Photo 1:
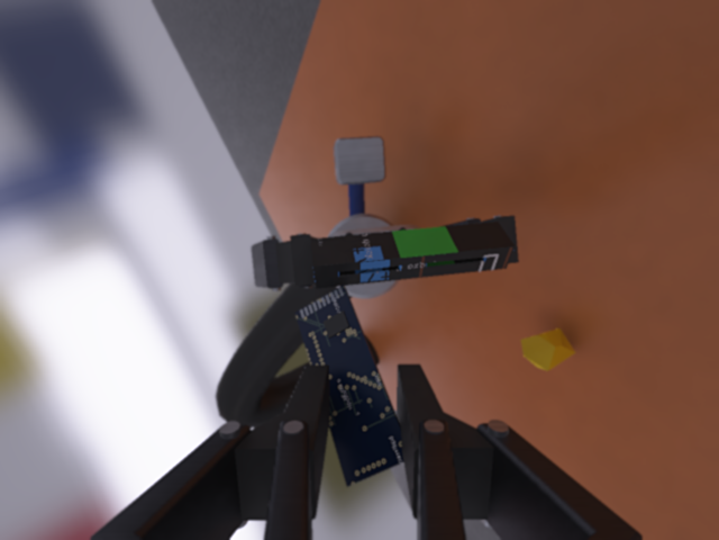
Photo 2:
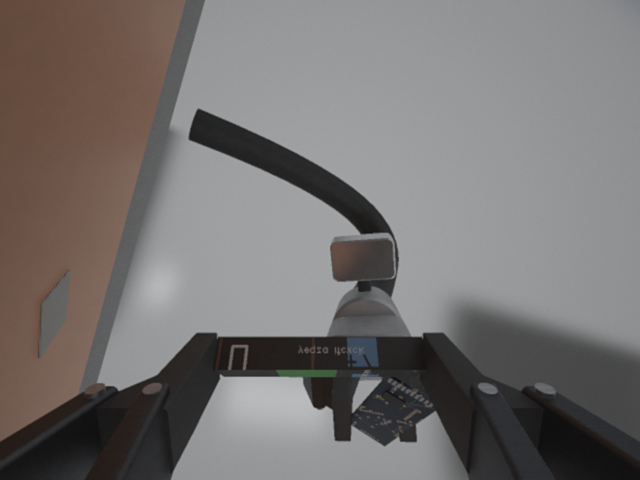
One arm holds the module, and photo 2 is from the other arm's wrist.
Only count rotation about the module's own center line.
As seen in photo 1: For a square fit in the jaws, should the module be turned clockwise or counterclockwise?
clockwise

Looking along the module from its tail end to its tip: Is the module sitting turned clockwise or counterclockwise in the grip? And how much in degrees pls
25° counterclockwise

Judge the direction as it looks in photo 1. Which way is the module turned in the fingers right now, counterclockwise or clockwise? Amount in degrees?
25° counterclockwise
